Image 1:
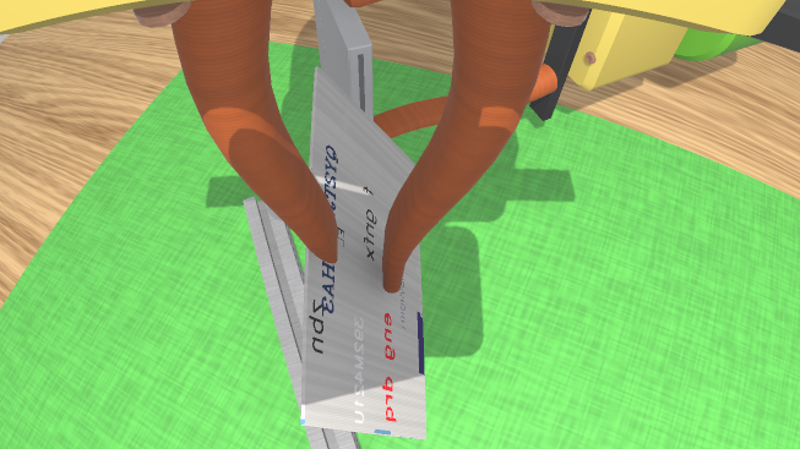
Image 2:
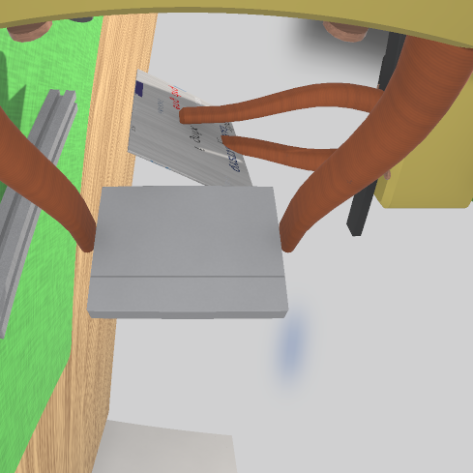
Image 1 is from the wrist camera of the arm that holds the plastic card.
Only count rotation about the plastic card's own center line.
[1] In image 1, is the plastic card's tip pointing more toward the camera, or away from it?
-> away
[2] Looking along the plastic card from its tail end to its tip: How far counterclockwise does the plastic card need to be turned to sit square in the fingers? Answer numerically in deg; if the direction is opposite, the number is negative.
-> -31
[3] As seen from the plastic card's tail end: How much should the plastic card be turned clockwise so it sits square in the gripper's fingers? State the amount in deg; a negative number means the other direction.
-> 31
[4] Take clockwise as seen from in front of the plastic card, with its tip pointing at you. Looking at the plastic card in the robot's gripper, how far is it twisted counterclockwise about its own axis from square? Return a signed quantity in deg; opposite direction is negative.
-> -31
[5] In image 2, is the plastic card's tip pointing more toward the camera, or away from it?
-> toward
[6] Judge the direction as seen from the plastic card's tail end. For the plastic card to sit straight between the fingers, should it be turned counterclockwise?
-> no
